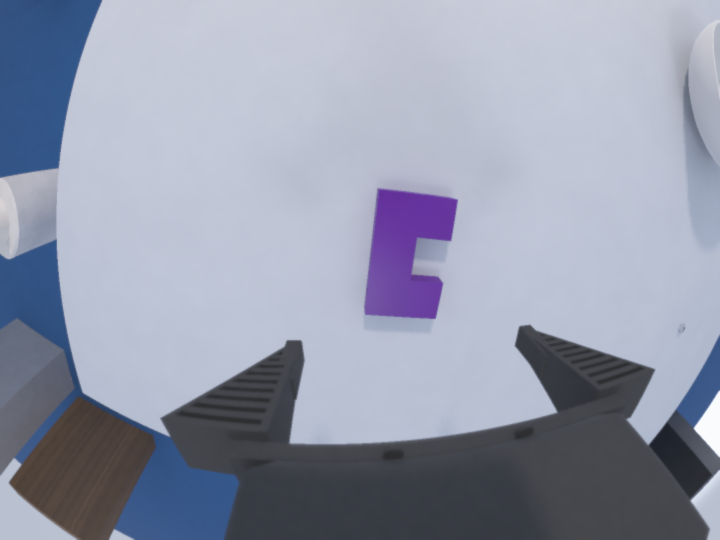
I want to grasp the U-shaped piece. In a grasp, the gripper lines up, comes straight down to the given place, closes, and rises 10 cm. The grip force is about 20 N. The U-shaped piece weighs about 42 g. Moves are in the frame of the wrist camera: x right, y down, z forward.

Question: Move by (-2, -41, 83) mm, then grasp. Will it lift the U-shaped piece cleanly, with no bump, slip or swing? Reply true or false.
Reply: true

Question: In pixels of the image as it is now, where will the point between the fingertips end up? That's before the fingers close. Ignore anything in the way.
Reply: (392, 254)

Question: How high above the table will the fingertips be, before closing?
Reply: 4 mm
